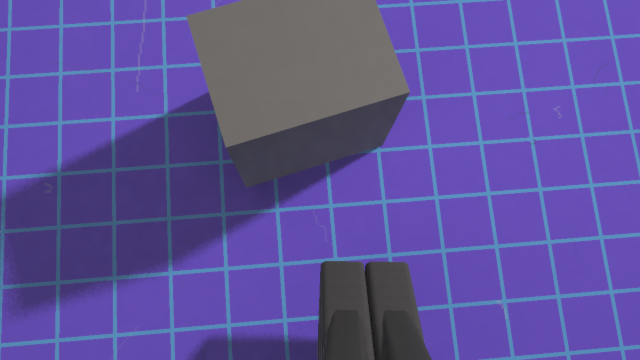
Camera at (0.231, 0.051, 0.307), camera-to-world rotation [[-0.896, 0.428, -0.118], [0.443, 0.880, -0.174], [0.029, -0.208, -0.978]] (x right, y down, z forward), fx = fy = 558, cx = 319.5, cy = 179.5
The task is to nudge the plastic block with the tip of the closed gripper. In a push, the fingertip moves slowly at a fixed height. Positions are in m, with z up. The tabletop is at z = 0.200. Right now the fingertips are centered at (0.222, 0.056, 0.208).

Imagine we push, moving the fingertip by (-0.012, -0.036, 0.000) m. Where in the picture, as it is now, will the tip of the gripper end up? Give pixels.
(330, 100)

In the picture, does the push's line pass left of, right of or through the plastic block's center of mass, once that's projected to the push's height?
Right of it

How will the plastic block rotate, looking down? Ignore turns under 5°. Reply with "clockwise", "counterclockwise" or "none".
counterclockwise
